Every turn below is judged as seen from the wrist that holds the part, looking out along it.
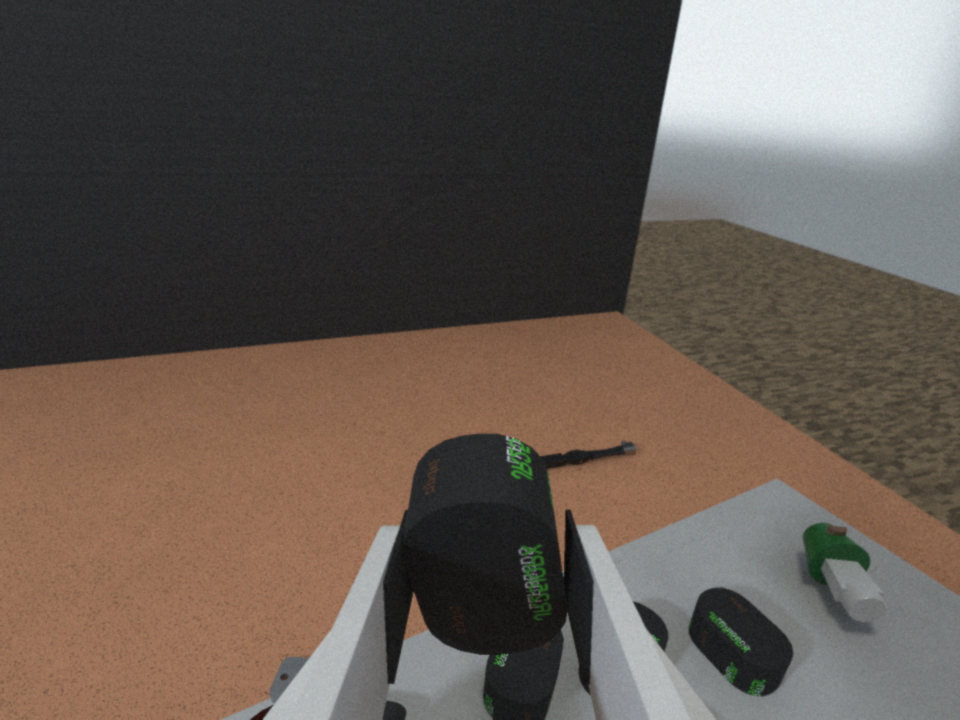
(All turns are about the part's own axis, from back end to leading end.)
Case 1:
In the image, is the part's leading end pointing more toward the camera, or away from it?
away
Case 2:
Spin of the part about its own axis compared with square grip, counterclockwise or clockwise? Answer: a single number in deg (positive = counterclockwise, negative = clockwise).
+9
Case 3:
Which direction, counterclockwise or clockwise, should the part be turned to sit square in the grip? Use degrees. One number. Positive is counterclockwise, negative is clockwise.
-9
